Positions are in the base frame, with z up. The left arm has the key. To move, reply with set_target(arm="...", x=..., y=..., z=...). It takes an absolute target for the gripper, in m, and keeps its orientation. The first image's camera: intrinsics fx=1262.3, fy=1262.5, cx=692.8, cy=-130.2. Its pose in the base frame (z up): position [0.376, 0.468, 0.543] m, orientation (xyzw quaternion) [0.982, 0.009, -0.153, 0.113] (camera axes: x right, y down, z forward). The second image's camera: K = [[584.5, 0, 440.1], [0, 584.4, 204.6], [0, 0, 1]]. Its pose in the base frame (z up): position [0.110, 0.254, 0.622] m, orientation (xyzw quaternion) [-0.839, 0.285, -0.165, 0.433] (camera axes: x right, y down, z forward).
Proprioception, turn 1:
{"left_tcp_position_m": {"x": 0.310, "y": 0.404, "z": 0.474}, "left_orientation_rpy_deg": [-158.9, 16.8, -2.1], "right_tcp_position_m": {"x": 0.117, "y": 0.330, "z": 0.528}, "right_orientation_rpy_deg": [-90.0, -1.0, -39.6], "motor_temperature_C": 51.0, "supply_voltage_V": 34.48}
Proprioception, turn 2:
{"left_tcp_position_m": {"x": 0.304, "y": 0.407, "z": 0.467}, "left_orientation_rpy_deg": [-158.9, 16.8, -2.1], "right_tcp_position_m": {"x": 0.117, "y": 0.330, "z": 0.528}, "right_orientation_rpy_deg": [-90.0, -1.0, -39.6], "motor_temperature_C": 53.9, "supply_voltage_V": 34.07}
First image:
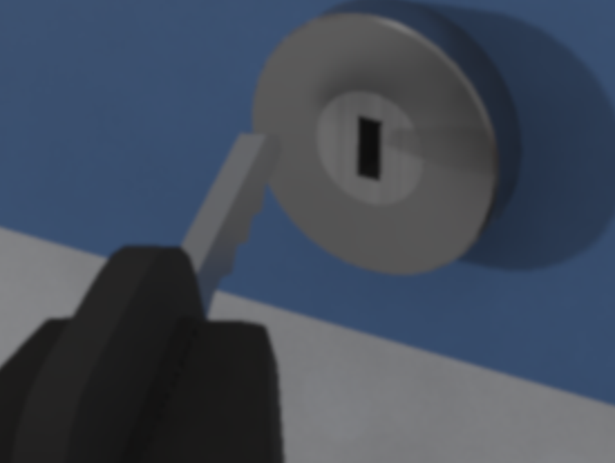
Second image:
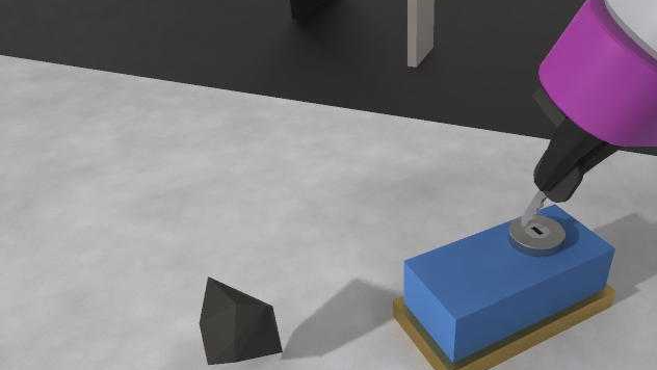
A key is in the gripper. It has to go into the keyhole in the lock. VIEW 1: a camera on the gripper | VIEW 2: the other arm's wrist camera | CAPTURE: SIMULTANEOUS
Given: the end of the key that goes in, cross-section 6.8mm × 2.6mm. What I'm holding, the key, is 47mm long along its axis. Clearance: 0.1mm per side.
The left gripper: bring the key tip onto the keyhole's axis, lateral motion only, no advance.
set_target(arm="left", x=0.312, y=0.405, z=0.467)
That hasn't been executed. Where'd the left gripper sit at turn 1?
{"x": 0.310, "y": 0.404, "z": 0.474}
